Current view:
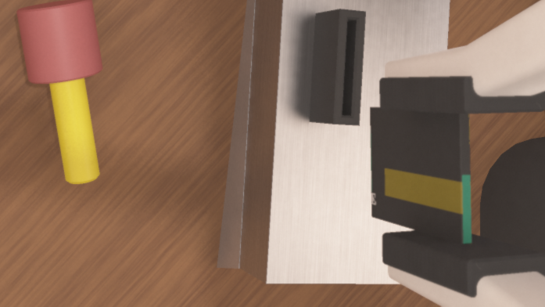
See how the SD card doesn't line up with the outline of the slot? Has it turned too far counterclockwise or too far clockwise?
counterclockwise
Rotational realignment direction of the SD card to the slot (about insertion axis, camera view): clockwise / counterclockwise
clockwise
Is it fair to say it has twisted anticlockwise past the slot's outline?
Yes
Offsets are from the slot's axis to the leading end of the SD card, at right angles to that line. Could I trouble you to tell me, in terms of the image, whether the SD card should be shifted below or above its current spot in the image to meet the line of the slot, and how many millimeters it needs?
Above, 21.8 mm
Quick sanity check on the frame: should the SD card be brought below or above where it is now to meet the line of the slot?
Above
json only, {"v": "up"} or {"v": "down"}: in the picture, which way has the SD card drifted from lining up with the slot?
{"v": "down"}
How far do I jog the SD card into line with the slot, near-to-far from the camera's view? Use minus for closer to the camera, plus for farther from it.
+8.3 mm
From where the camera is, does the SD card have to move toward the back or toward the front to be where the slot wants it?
back
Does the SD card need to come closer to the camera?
No.
